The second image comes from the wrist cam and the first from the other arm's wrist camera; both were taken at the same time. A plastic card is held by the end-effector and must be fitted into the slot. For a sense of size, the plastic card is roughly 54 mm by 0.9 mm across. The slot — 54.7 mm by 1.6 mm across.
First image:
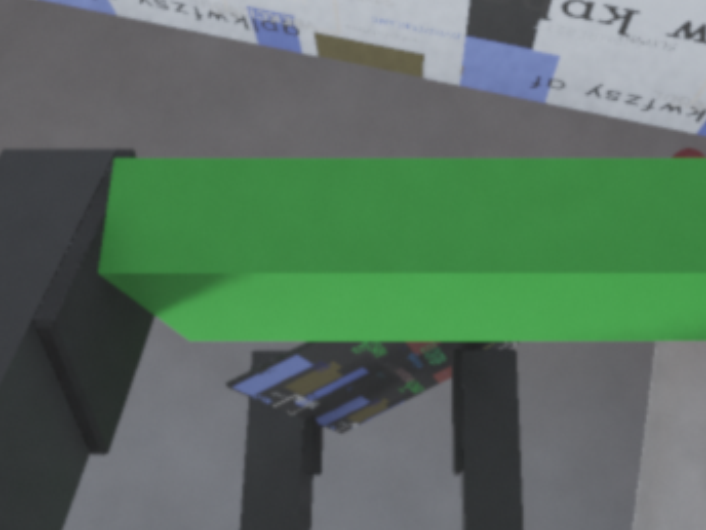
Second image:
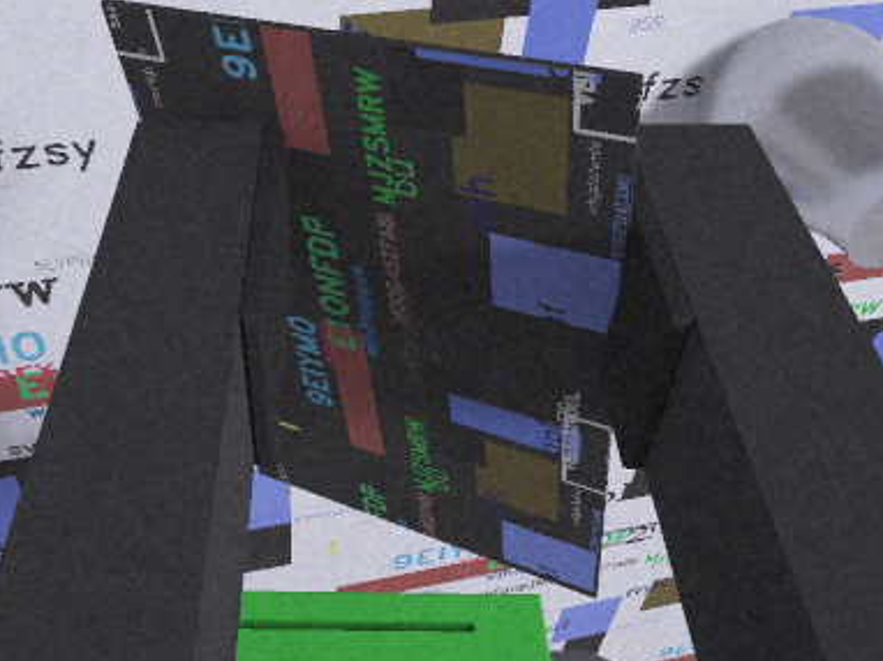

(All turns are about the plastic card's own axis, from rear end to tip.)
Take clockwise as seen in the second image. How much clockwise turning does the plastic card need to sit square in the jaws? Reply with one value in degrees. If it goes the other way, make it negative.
-25

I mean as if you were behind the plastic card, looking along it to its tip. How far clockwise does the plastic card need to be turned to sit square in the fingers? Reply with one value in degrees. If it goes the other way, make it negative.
-25
